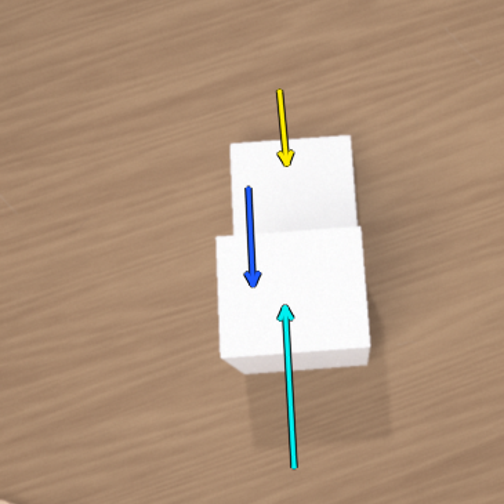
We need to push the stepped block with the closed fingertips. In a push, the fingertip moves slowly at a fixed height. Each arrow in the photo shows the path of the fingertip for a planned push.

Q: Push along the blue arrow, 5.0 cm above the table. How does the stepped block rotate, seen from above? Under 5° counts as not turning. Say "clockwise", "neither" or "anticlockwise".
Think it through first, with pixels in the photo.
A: The push goes from (248, 188) to (253, 284).
In the photo, it goes mostly down.
The center of mass is at (297, 281). Projected to the push's height, it's at (293, 270).
The push's line passes left of the center of mass.
Pushing down, left of the center of mass, turns it counterclockwise.
Answer: anticlockwise
